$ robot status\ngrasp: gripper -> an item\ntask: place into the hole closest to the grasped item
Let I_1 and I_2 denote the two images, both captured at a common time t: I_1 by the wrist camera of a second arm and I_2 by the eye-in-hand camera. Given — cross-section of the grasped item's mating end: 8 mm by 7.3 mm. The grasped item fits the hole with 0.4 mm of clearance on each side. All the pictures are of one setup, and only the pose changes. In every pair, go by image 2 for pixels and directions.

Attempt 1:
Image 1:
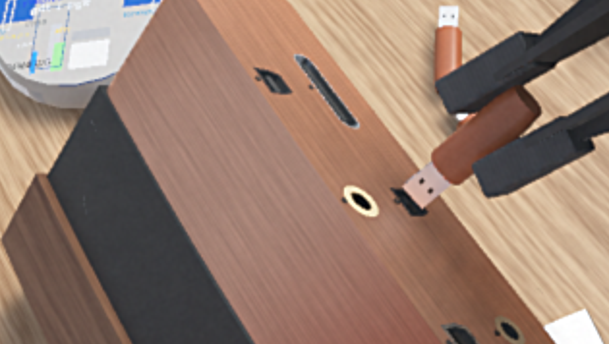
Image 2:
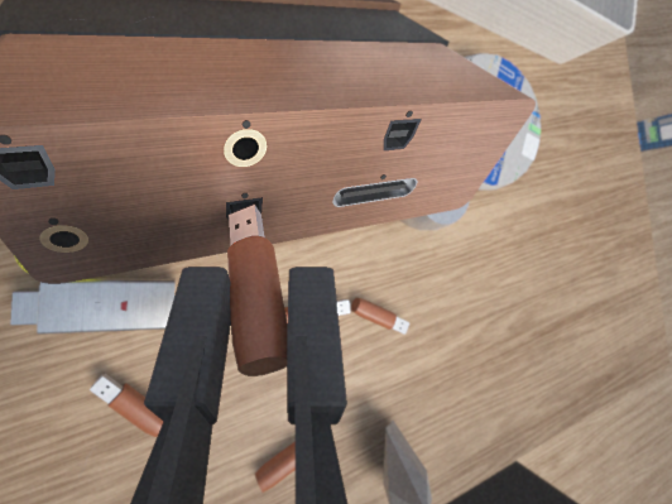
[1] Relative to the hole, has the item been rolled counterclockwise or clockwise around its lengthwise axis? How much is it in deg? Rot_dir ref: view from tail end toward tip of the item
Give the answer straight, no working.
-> 28° counterclockwise

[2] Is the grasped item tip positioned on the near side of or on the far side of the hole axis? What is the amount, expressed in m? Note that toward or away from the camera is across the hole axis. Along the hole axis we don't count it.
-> 0.002 m to the near side

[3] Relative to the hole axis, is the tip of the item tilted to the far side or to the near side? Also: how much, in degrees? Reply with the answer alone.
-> 2° to the far side
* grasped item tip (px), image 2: [247, 217]

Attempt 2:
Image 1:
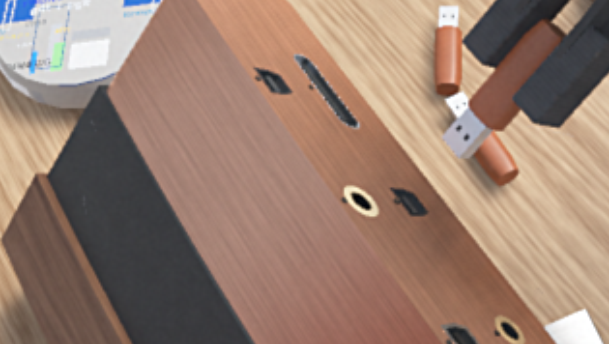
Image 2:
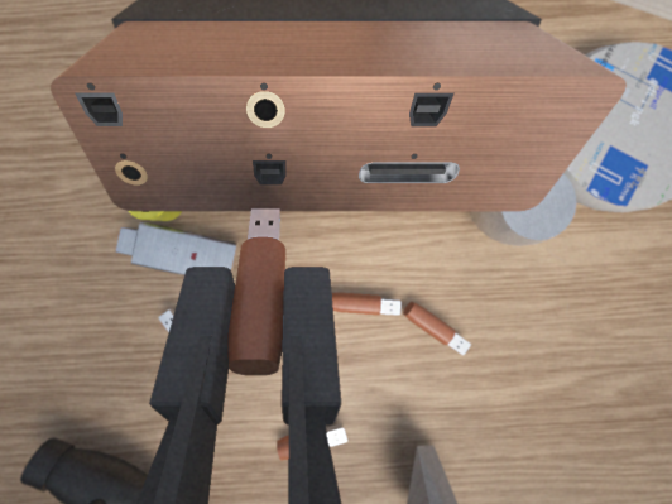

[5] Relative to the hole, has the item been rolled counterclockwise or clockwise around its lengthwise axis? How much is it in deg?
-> 0°

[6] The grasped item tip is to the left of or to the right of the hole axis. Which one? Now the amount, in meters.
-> 0.000 m

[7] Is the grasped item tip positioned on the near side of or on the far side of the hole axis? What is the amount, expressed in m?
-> 0.000 m

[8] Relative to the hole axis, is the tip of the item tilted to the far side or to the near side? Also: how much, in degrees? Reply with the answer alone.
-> 0°
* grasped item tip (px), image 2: [266, 217]
